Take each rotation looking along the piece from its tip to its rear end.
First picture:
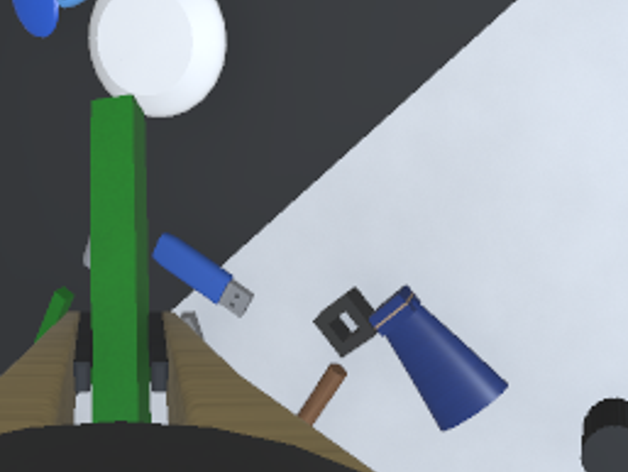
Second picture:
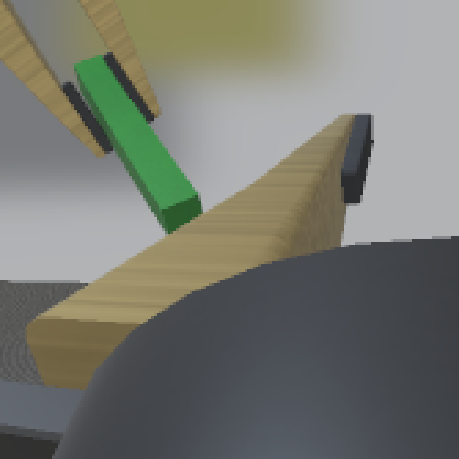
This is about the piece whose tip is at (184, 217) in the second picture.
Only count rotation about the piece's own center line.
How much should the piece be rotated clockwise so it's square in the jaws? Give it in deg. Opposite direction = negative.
-18
